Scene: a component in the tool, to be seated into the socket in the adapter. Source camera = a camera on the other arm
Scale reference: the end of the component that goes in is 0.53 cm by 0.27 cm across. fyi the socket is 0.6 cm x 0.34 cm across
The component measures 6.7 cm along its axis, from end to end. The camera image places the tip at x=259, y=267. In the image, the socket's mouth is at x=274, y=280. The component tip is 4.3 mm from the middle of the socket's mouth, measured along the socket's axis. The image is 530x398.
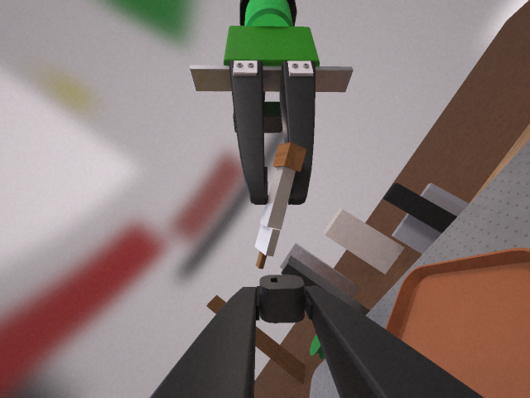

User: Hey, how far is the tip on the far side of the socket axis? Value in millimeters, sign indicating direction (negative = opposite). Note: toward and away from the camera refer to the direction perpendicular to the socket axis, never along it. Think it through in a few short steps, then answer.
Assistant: Tip at x=259, y=267, socket at x=274, y=280
Gap along the axis ≈ 4.3 mm
Pushed straight in, it lands at x=259, y=275
Its miss has a component of 5.0 px further from the camera
Scale that way ≈ 0.74 px/mm
Offset = 5.0 / 0.74 = 6.8 mm
=> +6.8
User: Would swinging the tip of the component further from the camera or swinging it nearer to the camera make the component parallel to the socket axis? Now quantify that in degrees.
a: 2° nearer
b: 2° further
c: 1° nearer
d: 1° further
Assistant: b
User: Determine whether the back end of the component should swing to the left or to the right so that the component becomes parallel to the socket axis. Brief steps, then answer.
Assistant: Tip at x=259, y=267
50 mm back along its center line: x=283, y=177
If it were straight, that would be at x=258, y=173
The difference has a component of 25.2 px to the right
At about 1.87 px/mm, that's 25.2 / 1.87 = 13.5 mm
Its back end leans asin(13.5 / 50) = 16° that way, so its tip points to the left
=> Left
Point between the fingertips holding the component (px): x=278, y=202
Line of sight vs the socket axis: 68°
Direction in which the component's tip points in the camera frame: [-0.27, 0.96, -0.01]
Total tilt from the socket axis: 16°
